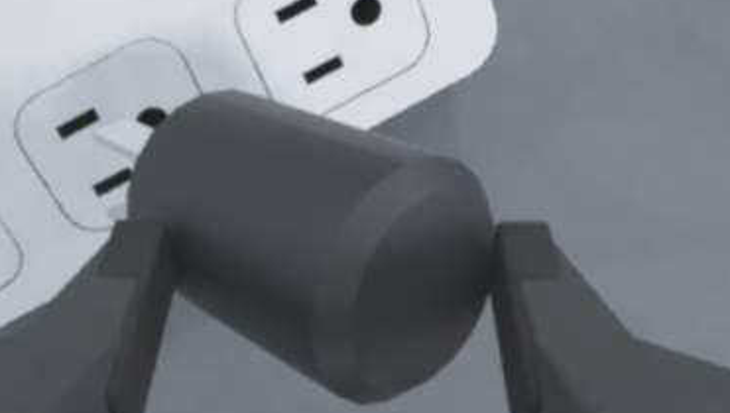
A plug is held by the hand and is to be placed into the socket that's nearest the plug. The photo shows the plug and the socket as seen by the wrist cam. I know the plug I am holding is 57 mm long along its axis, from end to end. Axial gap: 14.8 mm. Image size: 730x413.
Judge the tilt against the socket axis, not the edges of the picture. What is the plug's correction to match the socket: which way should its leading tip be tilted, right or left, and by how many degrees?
Right, 24 degrees

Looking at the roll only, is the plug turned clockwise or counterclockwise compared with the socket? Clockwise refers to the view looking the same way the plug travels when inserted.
Clockwise

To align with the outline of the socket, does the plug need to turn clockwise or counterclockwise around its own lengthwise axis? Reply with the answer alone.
Counterclockwise

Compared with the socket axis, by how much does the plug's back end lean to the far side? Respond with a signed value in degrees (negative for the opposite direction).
-1

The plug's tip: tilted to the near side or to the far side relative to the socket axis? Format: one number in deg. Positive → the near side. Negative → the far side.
-1

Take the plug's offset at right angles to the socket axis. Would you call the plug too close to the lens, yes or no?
Yes
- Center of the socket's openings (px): (122, 139)
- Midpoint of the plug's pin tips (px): (145, 157)
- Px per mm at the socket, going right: 5.9
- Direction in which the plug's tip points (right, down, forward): [-0.68, -0.23, 0.69]
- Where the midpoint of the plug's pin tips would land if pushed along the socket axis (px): (132, 118)
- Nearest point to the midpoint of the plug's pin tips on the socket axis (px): (134, 179)
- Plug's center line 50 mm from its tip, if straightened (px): (220, 363)
